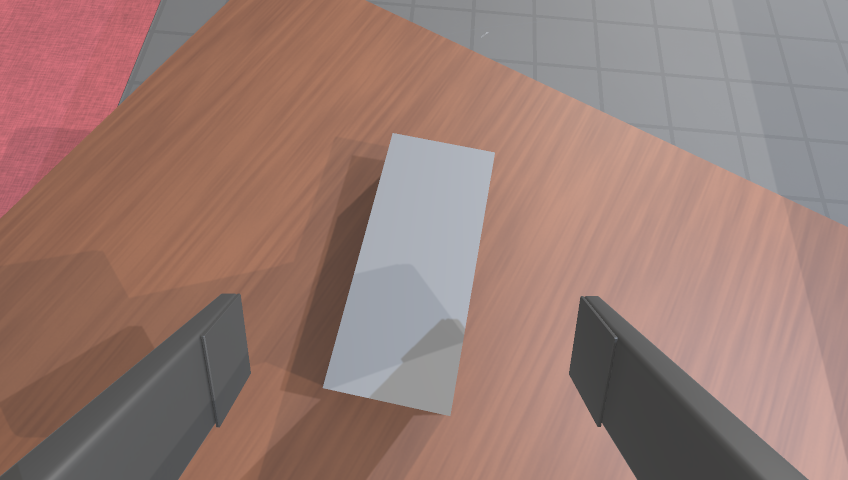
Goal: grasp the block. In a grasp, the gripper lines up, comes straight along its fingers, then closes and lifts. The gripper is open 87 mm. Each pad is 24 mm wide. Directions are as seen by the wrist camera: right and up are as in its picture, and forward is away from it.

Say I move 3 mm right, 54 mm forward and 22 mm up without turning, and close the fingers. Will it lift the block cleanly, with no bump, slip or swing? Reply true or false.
true

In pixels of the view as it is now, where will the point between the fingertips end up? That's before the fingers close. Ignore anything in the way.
[422, 249]

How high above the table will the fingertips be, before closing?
12 mm

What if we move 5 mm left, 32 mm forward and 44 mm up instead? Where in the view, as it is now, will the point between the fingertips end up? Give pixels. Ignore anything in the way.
[401, 184]

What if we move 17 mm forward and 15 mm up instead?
[413, 273]

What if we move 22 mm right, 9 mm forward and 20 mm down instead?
[490, 397]

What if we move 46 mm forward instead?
[415, 308]

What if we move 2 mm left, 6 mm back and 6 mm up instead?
[402, 317]

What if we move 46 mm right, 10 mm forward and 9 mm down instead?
[571, 357]
